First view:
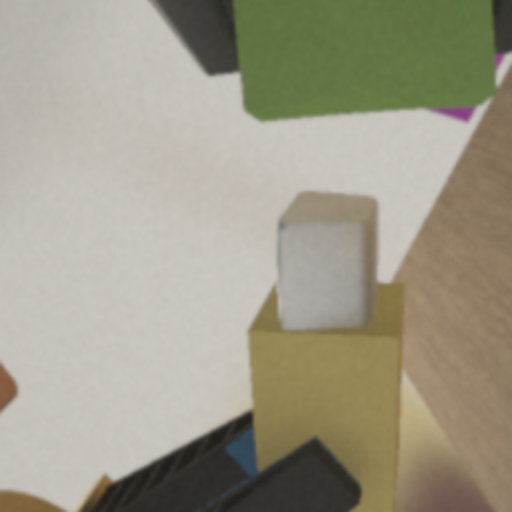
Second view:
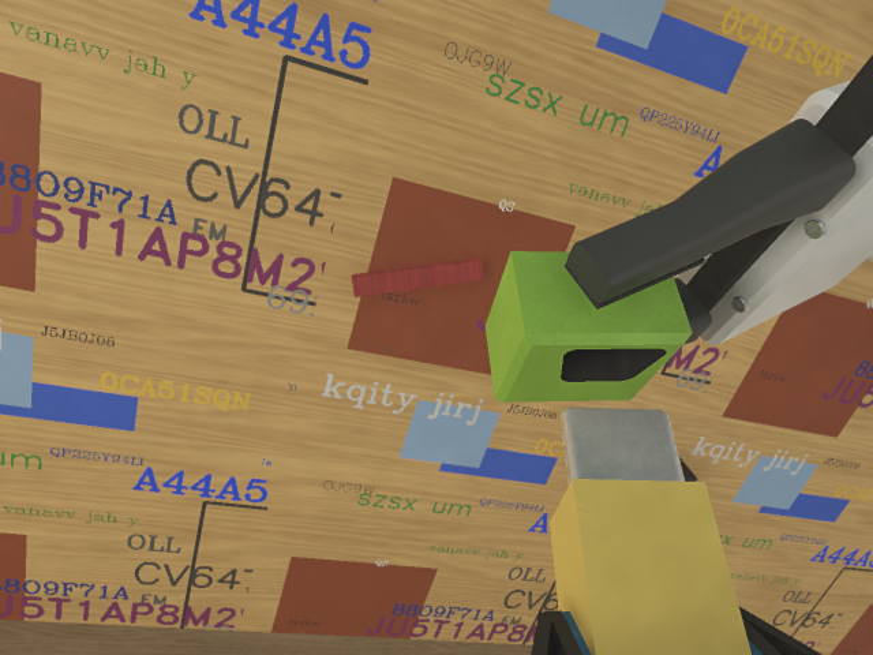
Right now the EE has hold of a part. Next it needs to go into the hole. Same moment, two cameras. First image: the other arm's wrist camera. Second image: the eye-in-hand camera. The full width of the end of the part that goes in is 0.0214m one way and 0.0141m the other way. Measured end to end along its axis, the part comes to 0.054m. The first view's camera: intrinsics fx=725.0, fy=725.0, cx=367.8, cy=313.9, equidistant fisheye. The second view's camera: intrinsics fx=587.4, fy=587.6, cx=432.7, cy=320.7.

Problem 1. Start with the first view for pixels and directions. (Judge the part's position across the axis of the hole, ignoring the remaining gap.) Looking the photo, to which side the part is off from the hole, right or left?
Left
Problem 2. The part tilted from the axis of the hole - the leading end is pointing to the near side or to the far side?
near side
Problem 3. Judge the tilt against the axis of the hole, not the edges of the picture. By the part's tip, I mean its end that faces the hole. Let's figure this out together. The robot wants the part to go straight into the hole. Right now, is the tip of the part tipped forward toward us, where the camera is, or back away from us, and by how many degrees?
Forward toward us, 5 degrees.
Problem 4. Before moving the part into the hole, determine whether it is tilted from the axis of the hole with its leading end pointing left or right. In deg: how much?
right, 5°
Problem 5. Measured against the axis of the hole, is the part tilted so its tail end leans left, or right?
left
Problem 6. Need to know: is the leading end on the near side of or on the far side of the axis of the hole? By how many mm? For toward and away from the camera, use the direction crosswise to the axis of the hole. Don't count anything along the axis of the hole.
far side, 4.4 mm
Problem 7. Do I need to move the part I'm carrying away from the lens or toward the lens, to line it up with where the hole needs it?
I need to move it toward the lens.
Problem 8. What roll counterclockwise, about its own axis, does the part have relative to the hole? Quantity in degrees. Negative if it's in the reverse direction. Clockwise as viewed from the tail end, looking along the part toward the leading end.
+5
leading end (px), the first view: (331, 206)
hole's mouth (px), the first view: (338, 112)
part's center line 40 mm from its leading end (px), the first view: (333, 425)
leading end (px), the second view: (606, 423)
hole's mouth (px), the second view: (606, 366)
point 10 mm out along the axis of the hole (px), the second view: (616, 407)
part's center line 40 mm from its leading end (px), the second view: (645, 641)
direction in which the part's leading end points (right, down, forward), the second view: [0.02, -0.80, 0.60]
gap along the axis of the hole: 14.8 mm
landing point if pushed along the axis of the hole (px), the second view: (592, 360)
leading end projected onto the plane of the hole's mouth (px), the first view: (322, 112)
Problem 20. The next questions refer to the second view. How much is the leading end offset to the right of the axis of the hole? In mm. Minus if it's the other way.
-2.7
